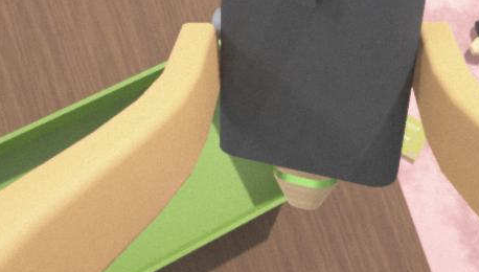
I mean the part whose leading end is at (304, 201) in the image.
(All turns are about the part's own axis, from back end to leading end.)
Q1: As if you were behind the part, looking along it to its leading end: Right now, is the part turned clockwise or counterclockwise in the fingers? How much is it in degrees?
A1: 16° clockwise
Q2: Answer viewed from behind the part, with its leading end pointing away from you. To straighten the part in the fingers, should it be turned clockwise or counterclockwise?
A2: Counterclockwise
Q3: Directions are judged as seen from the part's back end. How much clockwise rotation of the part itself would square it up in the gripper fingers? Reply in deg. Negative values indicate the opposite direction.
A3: -16
